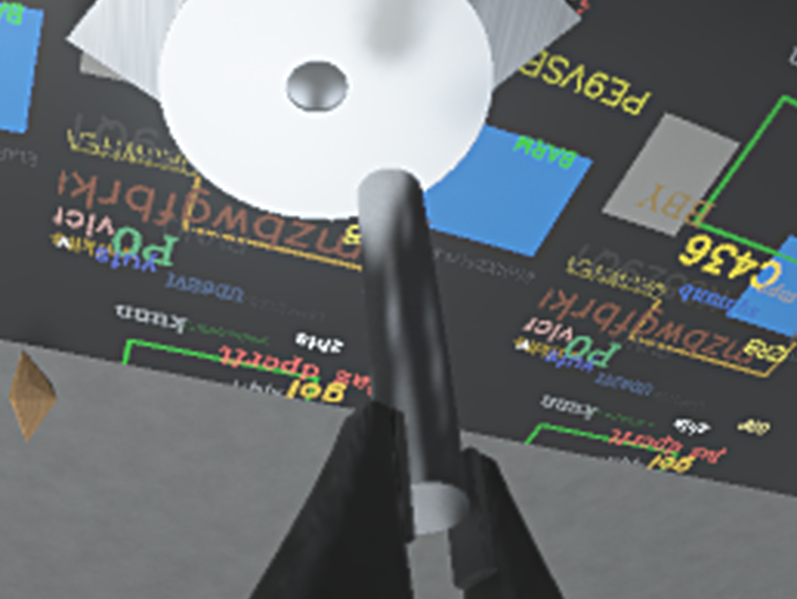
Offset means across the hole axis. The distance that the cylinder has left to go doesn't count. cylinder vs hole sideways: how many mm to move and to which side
13.2 mm, left
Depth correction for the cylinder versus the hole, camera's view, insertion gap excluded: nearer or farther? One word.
nearer
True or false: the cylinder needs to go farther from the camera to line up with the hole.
False
